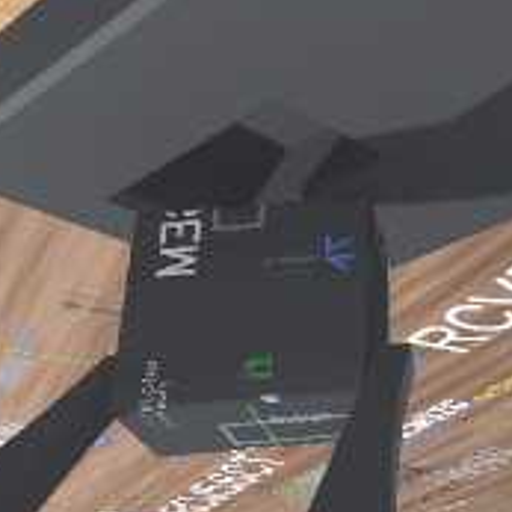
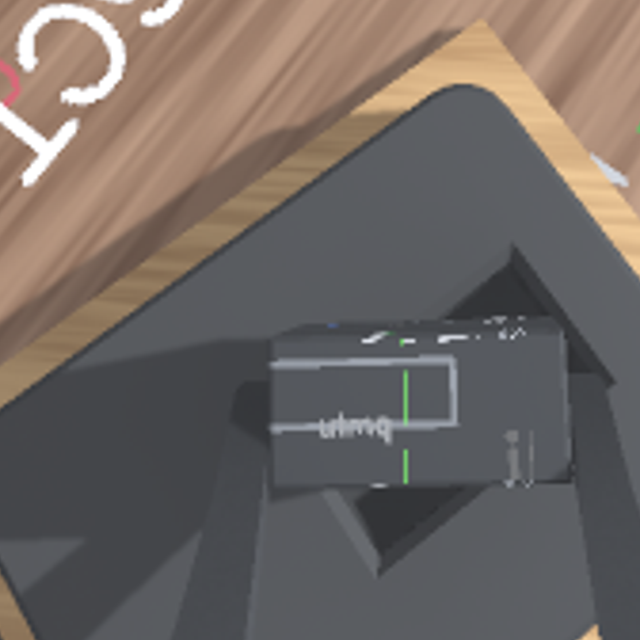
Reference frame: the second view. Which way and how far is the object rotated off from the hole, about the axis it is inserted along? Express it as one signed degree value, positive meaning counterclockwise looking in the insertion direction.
-35°
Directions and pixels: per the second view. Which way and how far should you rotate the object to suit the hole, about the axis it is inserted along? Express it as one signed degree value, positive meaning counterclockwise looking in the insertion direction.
+35°
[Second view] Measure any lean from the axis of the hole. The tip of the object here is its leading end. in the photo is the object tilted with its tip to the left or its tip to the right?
right
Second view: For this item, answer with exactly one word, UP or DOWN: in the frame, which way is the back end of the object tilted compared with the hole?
DOWN
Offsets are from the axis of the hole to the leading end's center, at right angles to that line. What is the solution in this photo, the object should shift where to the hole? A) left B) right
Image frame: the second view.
B
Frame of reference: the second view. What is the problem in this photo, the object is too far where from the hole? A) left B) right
A
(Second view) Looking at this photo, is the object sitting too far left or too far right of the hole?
It's sitting too far left.
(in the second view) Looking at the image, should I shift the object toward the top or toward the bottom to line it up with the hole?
Shift it toward the bottom of the image.
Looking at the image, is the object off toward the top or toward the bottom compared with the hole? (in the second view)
It's off toward the top of the image.
